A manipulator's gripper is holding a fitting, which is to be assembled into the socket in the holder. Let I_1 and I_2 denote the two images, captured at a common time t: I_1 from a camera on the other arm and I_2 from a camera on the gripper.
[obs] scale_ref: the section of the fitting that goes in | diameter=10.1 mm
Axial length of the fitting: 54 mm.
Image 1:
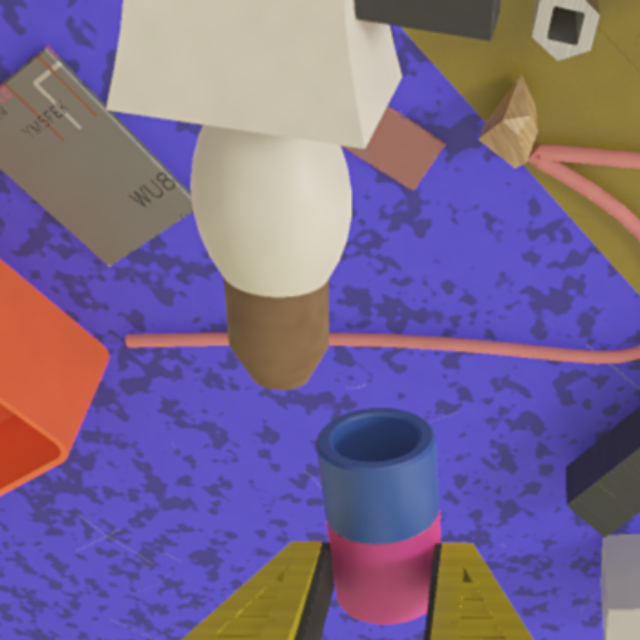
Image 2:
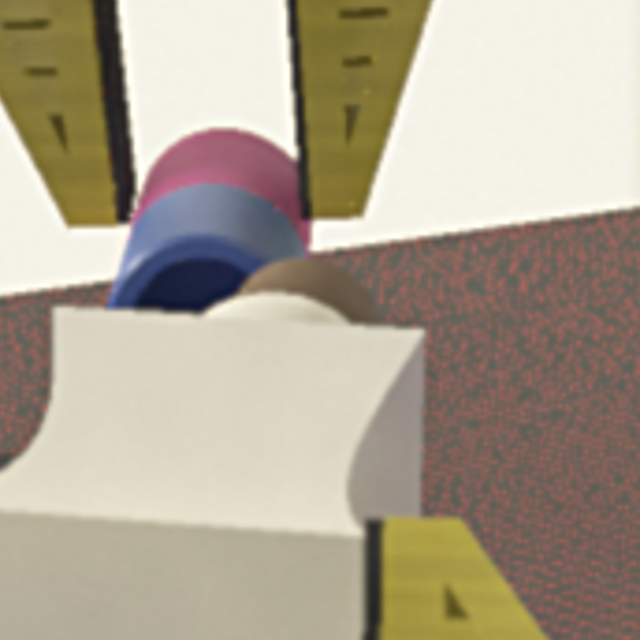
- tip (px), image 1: (280, 374)
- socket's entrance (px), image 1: (375, 436)
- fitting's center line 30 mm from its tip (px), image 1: (267, 75)
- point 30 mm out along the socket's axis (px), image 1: (352, 178)
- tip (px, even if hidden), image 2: (314, 311)
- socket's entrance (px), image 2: (204, 328)
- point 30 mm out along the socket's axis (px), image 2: (167, 524)
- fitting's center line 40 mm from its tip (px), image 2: (200, 577)
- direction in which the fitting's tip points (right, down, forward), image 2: [0.10, -0.42, 0.90]
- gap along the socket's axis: 11.1 mm
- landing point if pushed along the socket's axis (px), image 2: (319, 250)
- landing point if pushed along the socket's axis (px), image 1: (294, 462)

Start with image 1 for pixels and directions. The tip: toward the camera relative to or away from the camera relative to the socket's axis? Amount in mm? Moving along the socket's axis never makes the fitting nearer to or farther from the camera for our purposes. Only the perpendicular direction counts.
toward, 3.8 mm

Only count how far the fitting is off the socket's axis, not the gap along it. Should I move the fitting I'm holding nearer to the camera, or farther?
I should move it farther.

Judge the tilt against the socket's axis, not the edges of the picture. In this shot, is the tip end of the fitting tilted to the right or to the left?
It's tilted to the left.

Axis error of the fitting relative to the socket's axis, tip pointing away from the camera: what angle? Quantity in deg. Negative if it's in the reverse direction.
4

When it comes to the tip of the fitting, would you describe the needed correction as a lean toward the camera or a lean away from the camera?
Toward

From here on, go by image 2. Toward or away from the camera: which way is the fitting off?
Toward the camera

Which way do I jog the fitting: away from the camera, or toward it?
away
